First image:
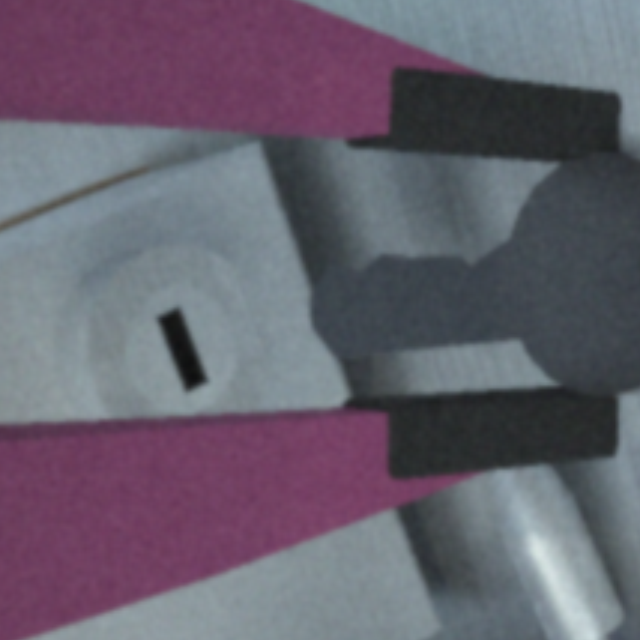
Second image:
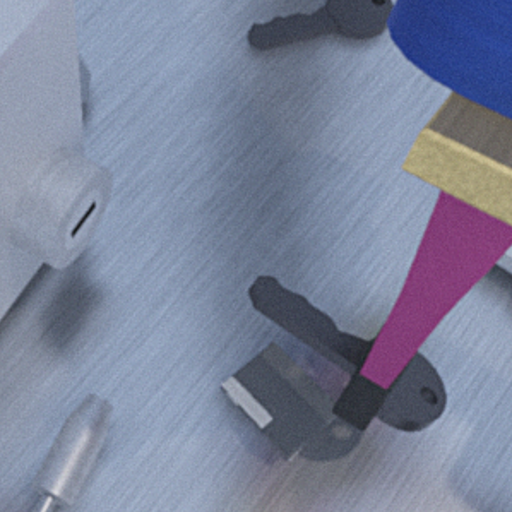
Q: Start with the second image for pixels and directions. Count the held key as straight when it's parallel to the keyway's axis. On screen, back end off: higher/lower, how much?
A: Lower, 7°
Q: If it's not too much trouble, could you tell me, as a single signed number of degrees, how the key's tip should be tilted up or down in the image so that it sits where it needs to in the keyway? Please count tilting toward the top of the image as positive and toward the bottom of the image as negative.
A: -7°
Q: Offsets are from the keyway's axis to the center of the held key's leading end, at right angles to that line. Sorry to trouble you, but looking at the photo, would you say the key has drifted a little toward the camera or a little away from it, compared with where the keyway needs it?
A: toward
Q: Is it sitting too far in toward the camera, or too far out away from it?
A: Too far in toward the camera
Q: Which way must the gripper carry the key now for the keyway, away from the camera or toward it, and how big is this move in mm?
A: Away from the camera, 0.8 mm.
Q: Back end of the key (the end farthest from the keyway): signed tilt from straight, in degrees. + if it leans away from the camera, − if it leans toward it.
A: 9°
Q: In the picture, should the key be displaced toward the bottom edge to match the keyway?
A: Yes
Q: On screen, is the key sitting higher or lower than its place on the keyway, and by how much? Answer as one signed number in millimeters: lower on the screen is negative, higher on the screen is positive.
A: +4.9 mm
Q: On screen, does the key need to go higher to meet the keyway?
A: No
